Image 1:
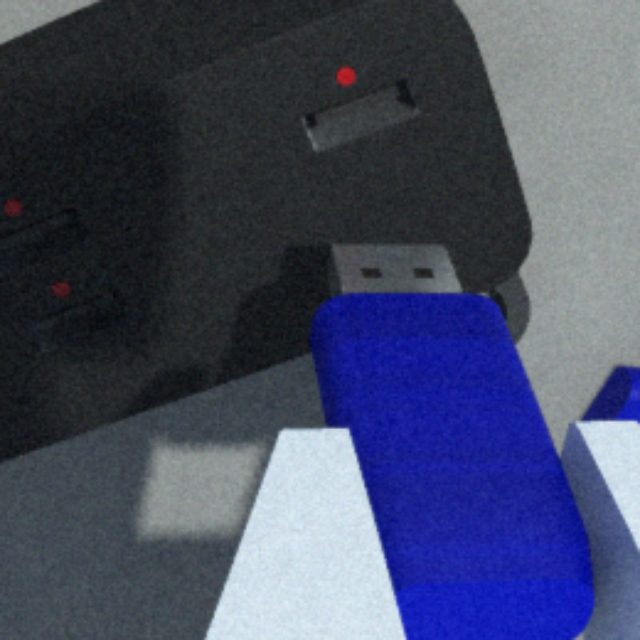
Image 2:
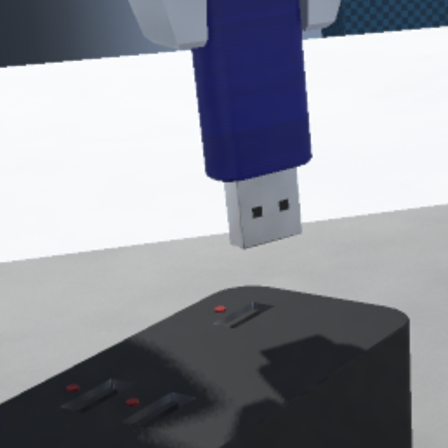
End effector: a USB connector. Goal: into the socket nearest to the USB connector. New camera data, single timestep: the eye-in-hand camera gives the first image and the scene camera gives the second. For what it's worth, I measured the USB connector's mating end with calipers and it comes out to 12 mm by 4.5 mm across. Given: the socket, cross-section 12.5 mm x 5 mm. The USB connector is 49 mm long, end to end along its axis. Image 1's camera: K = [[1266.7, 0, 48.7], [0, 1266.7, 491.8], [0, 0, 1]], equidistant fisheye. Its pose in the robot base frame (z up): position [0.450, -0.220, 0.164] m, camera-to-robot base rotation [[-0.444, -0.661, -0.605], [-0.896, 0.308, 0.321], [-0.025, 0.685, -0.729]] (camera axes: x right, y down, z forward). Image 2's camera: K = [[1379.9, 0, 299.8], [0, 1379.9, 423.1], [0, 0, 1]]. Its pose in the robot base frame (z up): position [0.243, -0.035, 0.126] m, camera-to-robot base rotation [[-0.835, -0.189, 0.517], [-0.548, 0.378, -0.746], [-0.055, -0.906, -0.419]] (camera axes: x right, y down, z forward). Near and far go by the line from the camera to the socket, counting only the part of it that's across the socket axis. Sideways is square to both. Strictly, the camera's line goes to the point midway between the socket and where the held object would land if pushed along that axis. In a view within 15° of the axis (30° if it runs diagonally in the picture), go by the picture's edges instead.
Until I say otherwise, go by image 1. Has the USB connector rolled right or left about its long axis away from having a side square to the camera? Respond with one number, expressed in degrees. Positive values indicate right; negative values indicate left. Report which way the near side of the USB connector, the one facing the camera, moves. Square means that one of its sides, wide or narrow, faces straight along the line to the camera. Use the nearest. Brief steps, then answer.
Across its tip, its midline runs from [328, 262] to [442, 263]
Square to the camera, that would run from [330, 279] to [441, 245]
So it's rolled about 20° right
Answer: 20
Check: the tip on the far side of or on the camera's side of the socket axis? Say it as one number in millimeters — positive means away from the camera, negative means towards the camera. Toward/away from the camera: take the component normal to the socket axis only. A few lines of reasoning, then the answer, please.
Image 1: tip at [385, 262], socket at [361, 115]
Image 2: tip at [266, 239], socket at [243, 314]
Let g be the gap along the axis, d the offset away from image 1's camera, and s the offset to the right in image 1
s ≈ -3.0 mm
In image 1 it looks 14.9 mm out along the axis: 0.48 g + 0.88 d + 0.02 s = 14.9
In image 2 it looks 12.5 mm out along the axis: 0.94 g - 0.21 d + 0.27 s = 12.5
Solving: g = 16.0 mm, d = 8.3 mm
Answer: 8.3
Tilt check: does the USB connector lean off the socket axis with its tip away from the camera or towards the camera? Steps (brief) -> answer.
Tip at [385, 262]
30 mm back along its center line: [442, 451]
If it were straight, that would be at [448, 457]
The difference has a component of 7.9 px towards the camera
At about 8.59 px/mm, that's 7.9 / 8.59 = 0.9 mm
Its rear end leans asin(0.9 / 30) = 2° that way, so its tip points away from the camera
Answer: away
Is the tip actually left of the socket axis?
yes
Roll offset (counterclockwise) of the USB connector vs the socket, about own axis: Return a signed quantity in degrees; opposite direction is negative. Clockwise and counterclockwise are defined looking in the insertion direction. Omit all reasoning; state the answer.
-23
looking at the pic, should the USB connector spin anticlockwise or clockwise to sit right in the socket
anticlockwise
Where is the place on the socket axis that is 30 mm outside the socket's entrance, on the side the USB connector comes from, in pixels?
[419, 264]
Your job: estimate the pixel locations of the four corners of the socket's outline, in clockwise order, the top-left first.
[300, 116], [407, 77], [420, 115], [315, 153]
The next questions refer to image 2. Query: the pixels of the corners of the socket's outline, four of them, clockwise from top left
[211, 324], [252, 301], [274, 305], [234, 328]
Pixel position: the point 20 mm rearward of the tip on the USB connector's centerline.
[254, 120]
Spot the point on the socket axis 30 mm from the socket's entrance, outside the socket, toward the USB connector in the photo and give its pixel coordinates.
[231, 148]
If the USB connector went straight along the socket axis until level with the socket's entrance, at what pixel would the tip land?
[272, 327]
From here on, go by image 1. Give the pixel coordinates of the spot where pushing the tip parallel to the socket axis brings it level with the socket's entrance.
[359, 185]
